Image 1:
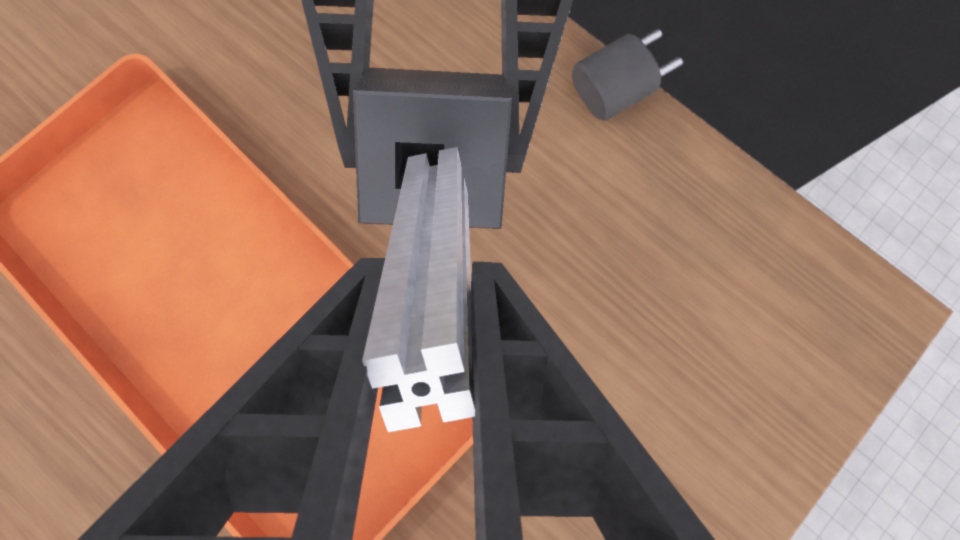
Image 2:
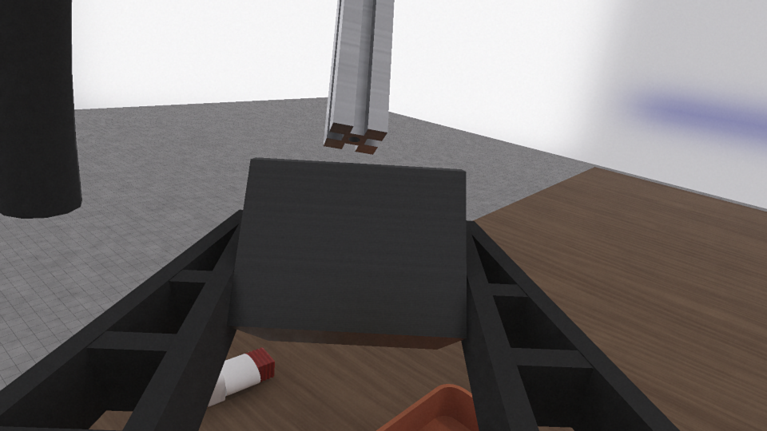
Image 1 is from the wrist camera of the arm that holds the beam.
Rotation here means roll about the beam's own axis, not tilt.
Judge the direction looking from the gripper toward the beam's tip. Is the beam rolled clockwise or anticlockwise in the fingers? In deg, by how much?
anticlockwise, 14.8°

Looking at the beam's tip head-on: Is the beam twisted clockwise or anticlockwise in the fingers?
clockwise

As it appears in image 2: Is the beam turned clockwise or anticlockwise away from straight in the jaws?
clockwise

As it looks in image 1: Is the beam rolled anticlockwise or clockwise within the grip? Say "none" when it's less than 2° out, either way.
anticlockwise
